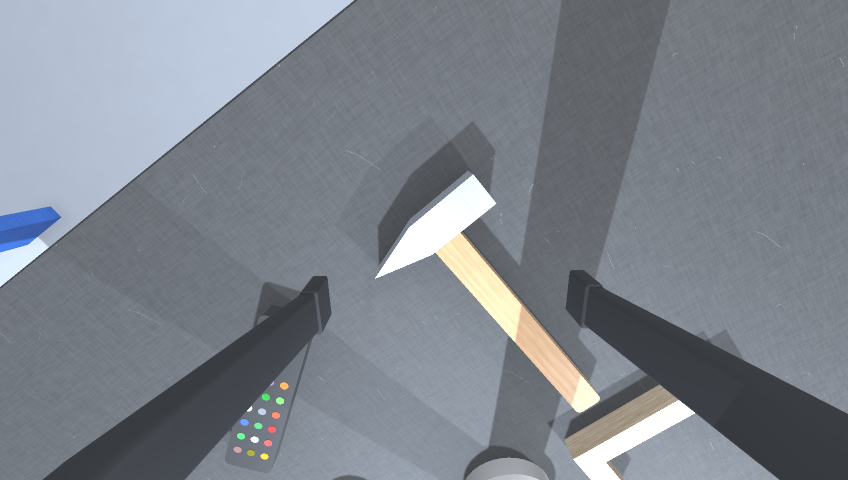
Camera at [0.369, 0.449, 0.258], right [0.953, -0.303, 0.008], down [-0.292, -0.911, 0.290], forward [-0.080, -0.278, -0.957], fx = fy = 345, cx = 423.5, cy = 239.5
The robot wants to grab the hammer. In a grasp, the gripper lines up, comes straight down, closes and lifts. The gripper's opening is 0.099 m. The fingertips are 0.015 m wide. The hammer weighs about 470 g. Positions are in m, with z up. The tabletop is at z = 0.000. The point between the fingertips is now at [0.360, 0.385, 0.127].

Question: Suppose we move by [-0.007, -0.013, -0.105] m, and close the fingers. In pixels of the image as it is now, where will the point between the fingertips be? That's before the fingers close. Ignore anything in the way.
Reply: [433, 247]

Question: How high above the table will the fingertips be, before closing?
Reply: 0.022 m

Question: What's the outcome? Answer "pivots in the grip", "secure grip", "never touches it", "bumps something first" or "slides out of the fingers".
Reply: secure grip

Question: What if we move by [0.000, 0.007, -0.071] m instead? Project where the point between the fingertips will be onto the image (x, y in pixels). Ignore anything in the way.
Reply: [436, 232]

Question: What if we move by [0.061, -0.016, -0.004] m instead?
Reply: [593, 280]
